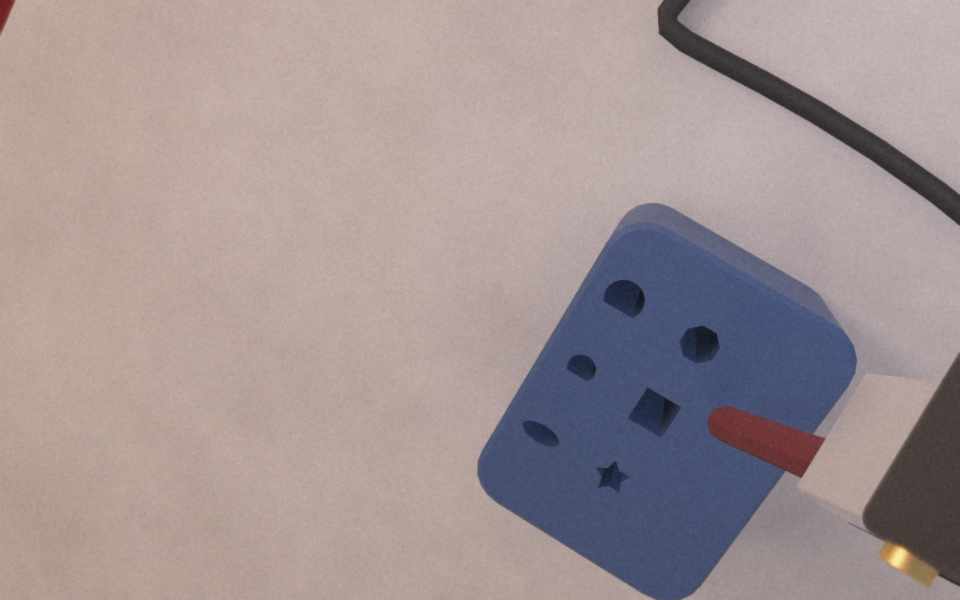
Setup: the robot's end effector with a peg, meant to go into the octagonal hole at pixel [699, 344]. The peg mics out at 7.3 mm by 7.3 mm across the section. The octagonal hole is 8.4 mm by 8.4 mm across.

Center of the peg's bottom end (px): (724, 423)
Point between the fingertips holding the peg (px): (908, 480)
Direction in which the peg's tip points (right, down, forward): [-0.07, 0.00, 1.00]
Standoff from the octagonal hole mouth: 10.3 mm
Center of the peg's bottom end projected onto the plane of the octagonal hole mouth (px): (722, 407)

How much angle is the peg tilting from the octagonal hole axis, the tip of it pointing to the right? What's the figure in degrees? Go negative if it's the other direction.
-19

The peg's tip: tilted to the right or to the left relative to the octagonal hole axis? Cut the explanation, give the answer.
Left

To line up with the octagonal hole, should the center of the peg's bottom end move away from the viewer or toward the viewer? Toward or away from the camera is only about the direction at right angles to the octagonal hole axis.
Toward

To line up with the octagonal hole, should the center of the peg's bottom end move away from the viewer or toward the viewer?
Toward

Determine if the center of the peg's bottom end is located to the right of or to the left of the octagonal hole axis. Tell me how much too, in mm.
Right, 4.0 mm

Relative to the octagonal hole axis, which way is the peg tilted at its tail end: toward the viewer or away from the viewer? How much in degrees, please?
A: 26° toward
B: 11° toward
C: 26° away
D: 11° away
B
